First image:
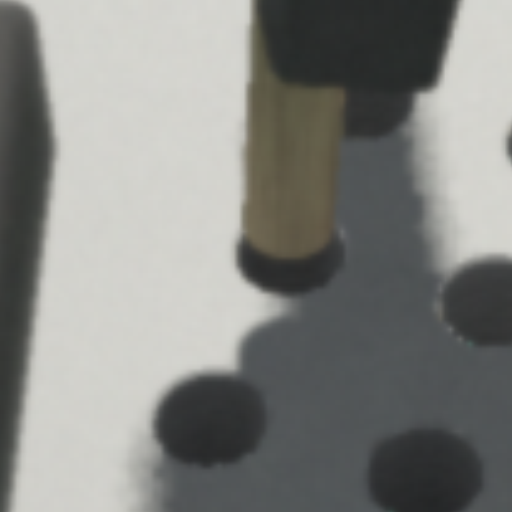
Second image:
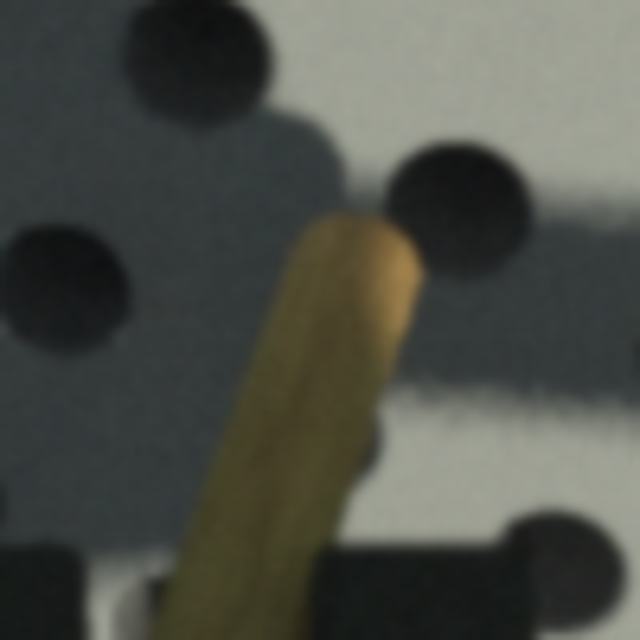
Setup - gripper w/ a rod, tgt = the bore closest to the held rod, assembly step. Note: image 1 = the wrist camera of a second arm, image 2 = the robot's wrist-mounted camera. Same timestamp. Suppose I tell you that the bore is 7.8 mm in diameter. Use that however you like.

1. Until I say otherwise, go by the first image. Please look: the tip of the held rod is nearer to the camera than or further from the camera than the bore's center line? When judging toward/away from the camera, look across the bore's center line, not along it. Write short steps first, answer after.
The first image: tip at (287, 227), bore at (289, 250)
The second image: tip at (356, 264), bore at (456, 213)
Let g be the gap along the axis, d the offset away from the first image's camera, and s the offset to the right in the first image
s ≈ 0.0 mm
In the first image it looks 1.6 mm out along the axis: 0.64 g + 0.77 d = 1.6
In the second image it looks -4.2 mm across the axis (right is positive): 0.99 d + 0.11 s = -4.2
Solving: g = 7.6 mm, d = -4.2 mm
Final answer: Nearer
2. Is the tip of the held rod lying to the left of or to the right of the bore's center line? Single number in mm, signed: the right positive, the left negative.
0.0
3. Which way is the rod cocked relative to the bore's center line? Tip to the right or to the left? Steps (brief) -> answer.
Tip at (287, 227)
10 mm back along its center line: (293, 135)
If it were straight, that would be at (278, 132)
The difference has a component of 14.7 px to the right
At about 15.11 px/mm, that's 14.7 / 15.11 = 1.0 mm
Its back end leans asin(1.0 / 10) = 6° that way, so its tip points to the left
Final answer: Left
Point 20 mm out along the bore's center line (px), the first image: (270, 62)
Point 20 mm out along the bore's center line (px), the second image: (413, 389)
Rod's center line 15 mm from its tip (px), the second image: (300, 428)
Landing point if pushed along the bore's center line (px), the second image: (374, 203)
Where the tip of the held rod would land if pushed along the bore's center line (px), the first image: (294, 296)
